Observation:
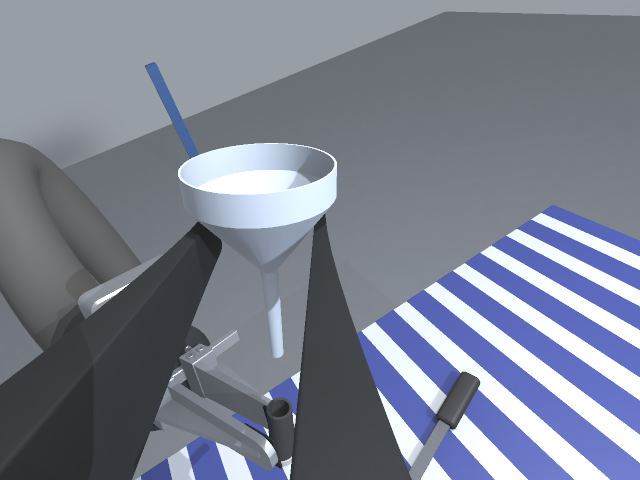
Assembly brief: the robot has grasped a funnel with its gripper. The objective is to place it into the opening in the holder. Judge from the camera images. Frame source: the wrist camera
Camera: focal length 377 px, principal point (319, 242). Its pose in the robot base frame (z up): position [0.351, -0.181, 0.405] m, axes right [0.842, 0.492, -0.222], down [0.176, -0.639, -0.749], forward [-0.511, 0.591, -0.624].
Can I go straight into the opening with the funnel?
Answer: Yes. It's lined up and straight, so slide it straight in.

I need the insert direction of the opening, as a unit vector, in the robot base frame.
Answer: [-0.08, -0.28, -0.96]

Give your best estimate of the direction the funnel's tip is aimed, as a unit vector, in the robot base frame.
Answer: [-0.09, -0.25, -0.96]

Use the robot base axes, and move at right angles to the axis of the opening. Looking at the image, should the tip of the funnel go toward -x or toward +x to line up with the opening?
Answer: -x
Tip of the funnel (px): (277, 353)
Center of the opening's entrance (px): (279, 408)
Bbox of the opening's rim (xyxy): [269, 399, 289, 417]
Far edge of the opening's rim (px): (278, 399)
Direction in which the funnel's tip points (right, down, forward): [0.01, 0.87, 0.50]
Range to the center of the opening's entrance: 19.5 cm
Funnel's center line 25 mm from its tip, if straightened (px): (273, 306)
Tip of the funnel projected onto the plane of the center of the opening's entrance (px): (281, 409)
